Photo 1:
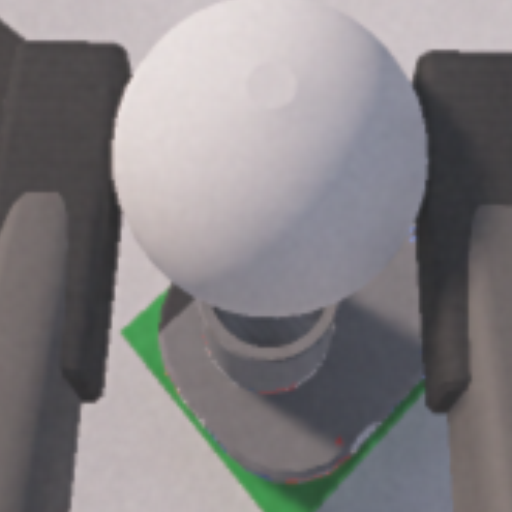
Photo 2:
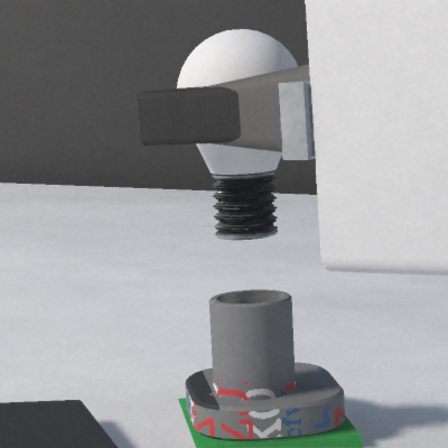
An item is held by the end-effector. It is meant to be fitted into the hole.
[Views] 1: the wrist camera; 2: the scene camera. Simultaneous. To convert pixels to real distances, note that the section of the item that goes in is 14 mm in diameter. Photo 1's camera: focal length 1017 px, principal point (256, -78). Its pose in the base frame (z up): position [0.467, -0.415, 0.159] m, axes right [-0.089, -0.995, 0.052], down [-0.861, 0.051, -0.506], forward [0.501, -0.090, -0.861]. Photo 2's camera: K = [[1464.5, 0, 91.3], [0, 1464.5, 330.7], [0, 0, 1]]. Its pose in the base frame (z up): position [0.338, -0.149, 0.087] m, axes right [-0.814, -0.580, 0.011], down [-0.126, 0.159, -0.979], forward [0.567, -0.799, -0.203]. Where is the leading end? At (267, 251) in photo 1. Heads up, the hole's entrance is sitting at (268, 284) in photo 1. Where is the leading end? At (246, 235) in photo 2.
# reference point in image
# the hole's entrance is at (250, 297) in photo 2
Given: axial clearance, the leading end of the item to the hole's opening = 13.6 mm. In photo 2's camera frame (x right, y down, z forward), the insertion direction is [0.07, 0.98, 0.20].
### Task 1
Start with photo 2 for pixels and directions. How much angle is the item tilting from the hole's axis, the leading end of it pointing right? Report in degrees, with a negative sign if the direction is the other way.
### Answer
0

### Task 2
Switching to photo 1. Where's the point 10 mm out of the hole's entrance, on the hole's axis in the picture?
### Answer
(269, 261)

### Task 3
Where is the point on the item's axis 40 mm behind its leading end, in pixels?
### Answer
(271, 104)

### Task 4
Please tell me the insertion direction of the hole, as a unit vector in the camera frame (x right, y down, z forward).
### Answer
[0.00, 0.56, 0.83]

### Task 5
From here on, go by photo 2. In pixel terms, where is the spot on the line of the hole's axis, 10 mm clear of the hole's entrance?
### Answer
(247, 251)

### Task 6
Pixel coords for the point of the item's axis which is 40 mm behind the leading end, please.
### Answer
(237, 47)

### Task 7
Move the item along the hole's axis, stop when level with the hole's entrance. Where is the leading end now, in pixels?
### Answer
(249, 297)

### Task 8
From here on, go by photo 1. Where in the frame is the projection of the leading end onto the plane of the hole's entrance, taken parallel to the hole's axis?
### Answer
(266, 284)
